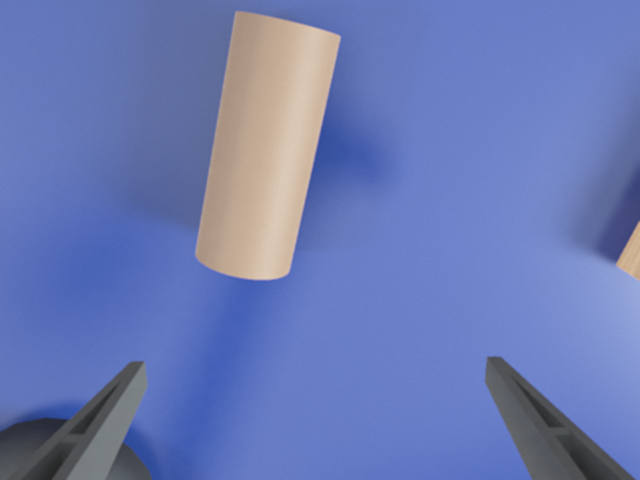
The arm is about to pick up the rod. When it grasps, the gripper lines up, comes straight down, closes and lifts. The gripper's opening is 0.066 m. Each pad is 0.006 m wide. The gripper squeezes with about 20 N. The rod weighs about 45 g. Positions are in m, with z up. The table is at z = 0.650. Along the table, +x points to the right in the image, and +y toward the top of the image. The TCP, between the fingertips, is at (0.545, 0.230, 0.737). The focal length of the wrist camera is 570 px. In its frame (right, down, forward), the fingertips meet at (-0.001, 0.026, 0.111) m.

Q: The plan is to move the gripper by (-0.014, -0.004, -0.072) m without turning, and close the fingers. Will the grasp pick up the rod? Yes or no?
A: No

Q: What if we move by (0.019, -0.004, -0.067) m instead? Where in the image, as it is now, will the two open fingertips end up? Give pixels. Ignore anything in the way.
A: (270, 274) and (483, 271)

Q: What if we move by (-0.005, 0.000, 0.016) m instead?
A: (90, 422) and (483, 416)

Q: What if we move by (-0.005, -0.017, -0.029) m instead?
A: (164, 375) and (426, 372)
